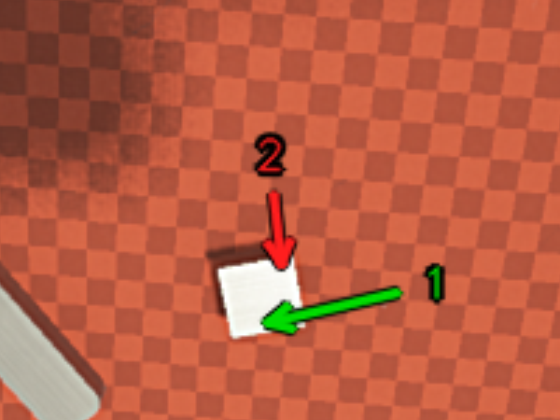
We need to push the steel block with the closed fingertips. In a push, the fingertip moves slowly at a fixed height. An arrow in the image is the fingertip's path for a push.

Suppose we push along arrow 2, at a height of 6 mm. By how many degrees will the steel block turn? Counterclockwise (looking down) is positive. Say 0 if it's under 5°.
-17
